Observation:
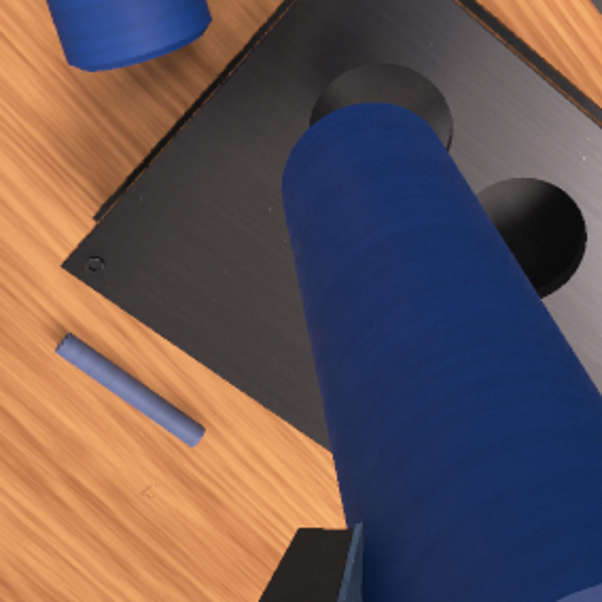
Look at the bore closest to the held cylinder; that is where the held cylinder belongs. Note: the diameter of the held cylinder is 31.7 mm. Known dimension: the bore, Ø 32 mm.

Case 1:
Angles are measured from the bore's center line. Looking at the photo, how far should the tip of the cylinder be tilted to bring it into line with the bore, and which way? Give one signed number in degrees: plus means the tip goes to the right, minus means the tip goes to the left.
11°

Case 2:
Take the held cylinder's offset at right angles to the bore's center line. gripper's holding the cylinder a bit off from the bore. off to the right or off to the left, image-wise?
to the left

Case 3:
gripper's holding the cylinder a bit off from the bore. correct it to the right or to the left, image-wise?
to the right

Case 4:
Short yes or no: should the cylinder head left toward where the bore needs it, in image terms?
No

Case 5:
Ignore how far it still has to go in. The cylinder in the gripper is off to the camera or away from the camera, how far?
To the camera, 2.3 mm.

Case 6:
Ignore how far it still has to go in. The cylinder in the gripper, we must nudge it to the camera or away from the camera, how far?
Away from the camera, 2.3 mm.

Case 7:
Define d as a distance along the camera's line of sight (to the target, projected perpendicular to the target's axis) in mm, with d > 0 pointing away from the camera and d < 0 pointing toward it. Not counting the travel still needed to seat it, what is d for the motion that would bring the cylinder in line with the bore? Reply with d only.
2.3
